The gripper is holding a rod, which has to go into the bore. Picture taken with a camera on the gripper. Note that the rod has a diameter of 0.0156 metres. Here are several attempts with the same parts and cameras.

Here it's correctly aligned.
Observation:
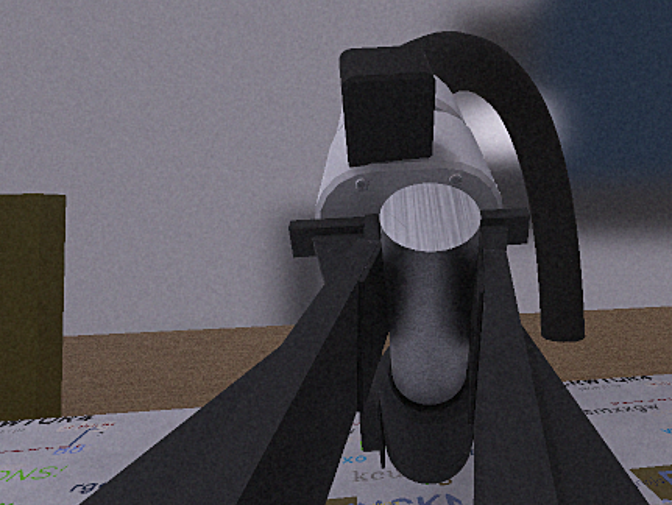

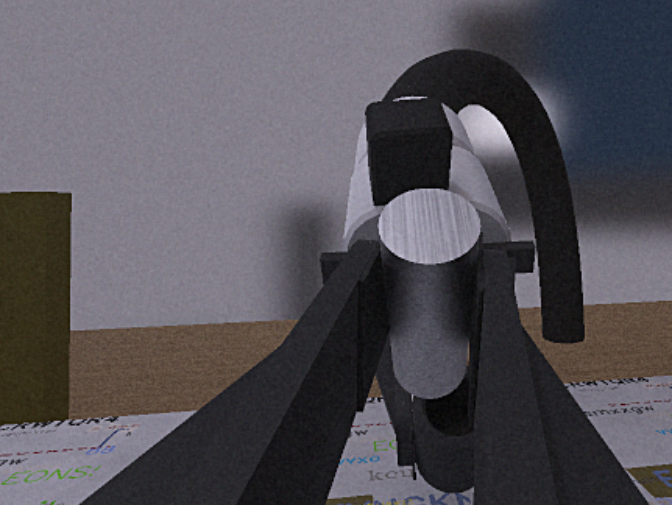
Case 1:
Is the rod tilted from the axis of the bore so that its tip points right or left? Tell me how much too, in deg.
0°
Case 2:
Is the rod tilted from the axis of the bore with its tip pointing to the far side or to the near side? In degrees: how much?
3° to the far side
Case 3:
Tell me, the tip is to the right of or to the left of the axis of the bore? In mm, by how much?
6.3 mm left
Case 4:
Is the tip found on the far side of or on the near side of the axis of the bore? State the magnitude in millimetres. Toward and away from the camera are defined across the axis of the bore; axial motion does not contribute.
5.2 mm to the near side

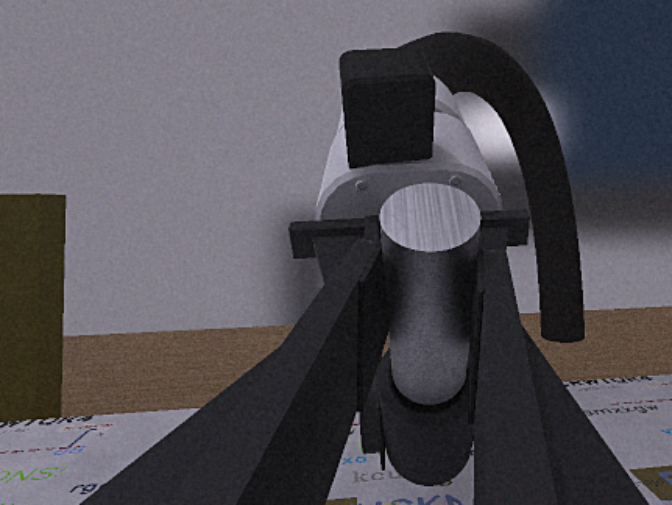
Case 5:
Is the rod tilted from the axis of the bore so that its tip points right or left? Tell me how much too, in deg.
0°
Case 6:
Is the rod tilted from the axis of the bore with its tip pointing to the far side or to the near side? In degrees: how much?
0°
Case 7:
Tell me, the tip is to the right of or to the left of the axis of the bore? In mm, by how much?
0.0 mm
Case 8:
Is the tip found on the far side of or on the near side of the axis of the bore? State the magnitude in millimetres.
0.2 mm to the far side

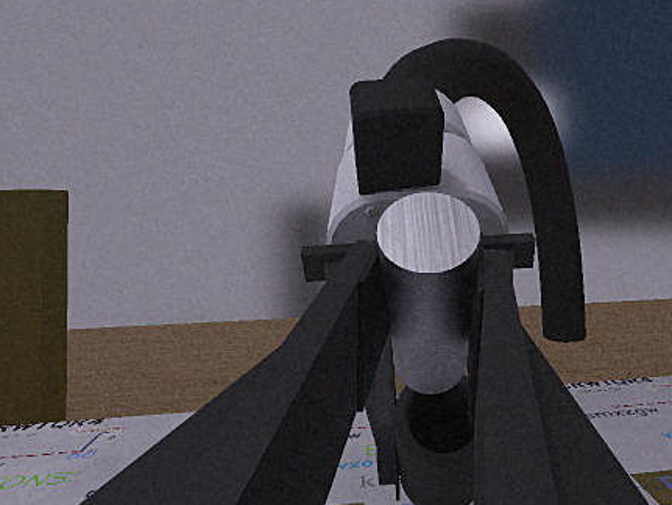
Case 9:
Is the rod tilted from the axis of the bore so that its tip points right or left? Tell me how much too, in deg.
0°
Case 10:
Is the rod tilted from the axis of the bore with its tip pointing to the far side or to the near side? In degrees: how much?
6° to the far side
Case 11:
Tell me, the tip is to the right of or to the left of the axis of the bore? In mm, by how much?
3.0 mm left
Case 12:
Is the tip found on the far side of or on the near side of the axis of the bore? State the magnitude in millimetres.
5.8 mm to the far side

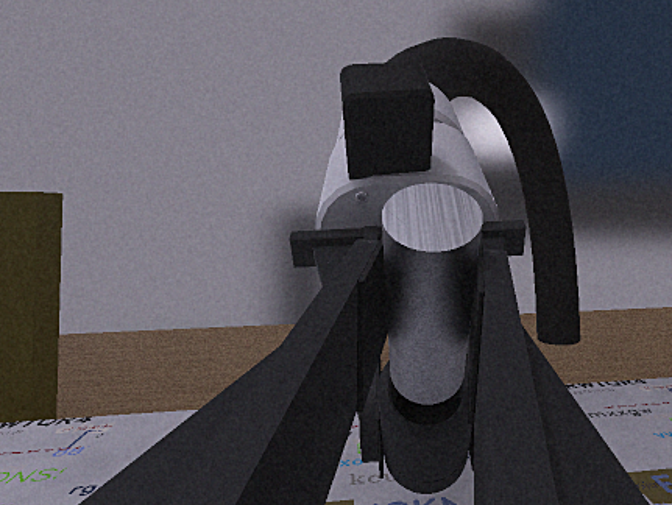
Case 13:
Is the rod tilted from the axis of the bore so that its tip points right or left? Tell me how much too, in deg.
0°
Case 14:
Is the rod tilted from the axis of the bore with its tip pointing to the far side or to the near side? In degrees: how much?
0°
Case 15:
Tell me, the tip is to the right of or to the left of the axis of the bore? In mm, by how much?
0.0 mm
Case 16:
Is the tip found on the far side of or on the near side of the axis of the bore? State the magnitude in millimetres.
0.1 mm to the near side

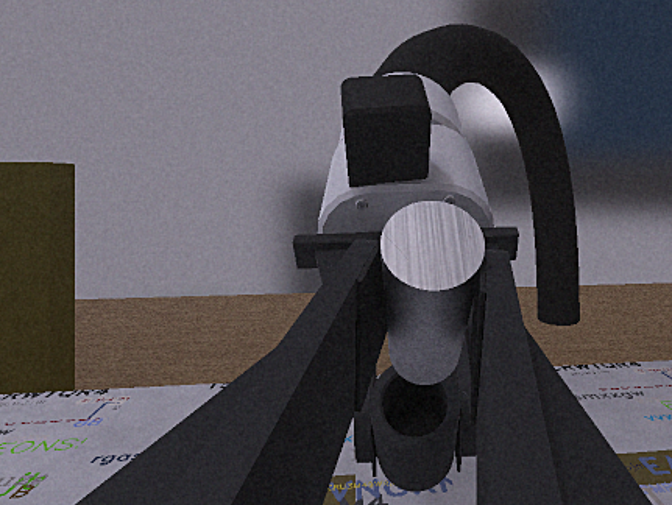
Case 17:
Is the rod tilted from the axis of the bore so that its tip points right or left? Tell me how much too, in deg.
1° left
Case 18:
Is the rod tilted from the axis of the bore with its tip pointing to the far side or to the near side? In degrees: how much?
9° to the far side
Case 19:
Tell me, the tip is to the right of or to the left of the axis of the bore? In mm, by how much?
2.2 mm right
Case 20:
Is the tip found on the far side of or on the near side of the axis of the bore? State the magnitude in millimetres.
2.9 mm to the far side

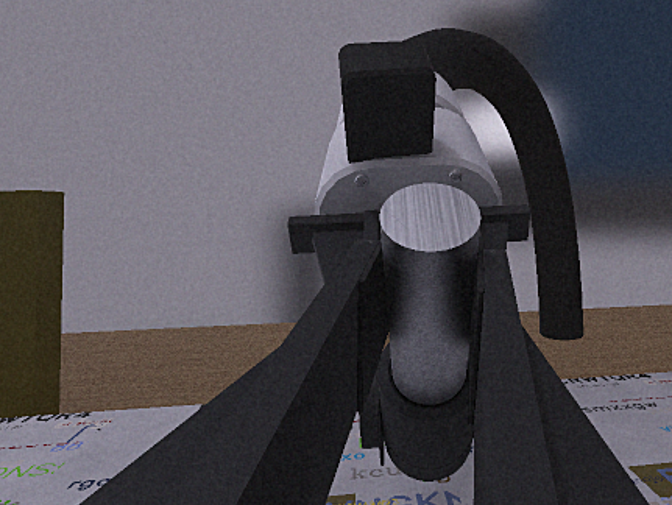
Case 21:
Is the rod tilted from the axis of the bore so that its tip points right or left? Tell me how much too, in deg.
0°
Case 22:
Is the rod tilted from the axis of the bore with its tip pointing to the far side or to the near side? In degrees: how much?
0°
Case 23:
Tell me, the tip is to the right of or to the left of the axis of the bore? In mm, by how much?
0.0 mm
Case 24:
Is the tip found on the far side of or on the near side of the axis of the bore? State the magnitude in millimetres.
0.0 mm

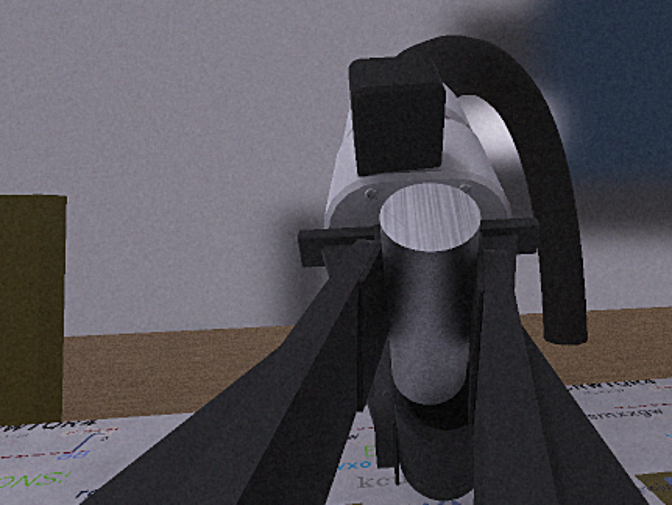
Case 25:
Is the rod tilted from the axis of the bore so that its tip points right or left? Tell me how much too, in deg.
0°
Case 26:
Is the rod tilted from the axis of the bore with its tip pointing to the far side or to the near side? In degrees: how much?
0°
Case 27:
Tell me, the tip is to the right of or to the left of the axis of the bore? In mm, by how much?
3.5 mm left
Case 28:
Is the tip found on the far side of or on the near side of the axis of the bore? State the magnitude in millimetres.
2.4 mm to the far side
